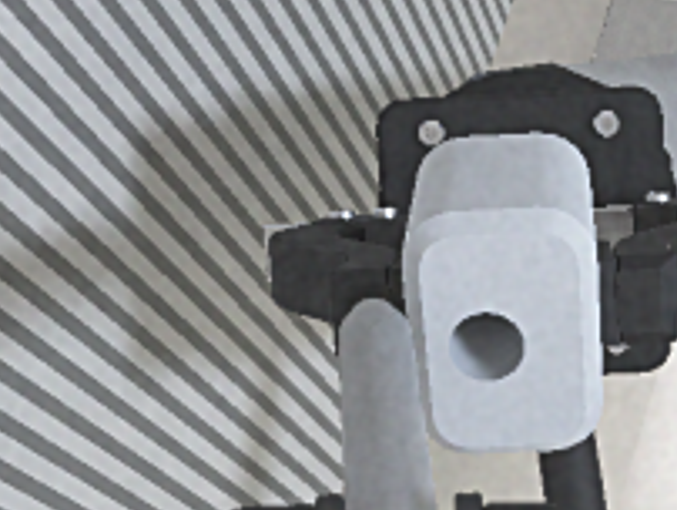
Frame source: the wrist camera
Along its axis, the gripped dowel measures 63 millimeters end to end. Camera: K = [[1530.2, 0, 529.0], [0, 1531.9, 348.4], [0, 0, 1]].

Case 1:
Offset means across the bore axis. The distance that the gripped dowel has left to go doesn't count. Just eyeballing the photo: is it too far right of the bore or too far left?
It's too far left.
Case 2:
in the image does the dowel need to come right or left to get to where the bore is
right
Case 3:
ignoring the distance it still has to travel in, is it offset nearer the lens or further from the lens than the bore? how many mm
nearer the lens, 2 mm
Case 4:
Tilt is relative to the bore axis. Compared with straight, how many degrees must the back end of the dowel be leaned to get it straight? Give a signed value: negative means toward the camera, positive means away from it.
+2°
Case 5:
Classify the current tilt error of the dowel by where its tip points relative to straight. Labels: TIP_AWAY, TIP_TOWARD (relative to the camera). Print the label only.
TIP_AWAY
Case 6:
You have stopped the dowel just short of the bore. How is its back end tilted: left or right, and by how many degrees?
Right, 7°
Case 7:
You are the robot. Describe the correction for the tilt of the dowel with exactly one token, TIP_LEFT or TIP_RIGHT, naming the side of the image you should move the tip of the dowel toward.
TIP_RIGHT
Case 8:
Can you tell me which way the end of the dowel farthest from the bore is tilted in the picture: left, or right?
Right
